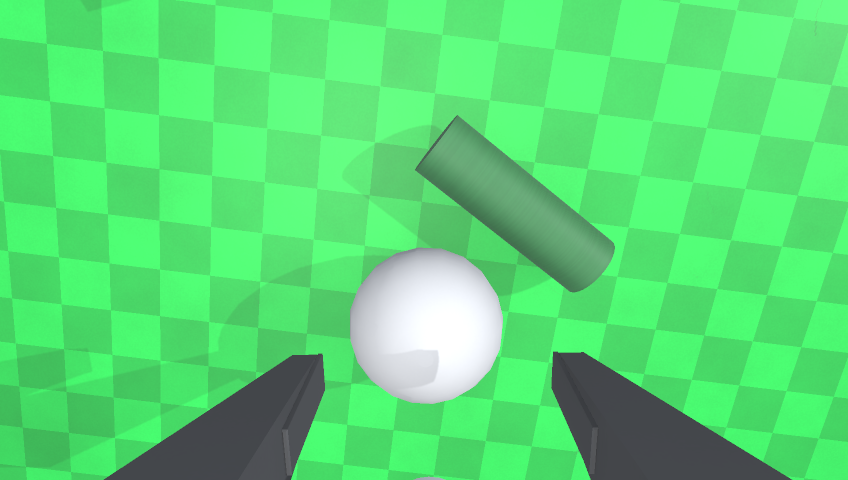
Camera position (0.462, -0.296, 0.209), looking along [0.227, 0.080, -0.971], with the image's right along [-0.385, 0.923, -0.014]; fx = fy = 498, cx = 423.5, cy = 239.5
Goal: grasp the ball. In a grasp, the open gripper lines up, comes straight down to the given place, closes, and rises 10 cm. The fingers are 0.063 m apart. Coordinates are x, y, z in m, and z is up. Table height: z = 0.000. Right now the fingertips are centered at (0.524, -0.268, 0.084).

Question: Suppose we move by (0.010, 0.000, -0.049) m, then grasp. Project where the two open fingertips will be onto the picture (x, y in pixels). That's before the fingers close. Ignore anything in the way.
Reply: (342, 329) and (509, 328)

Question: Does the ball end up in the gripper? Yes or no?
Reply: Yes
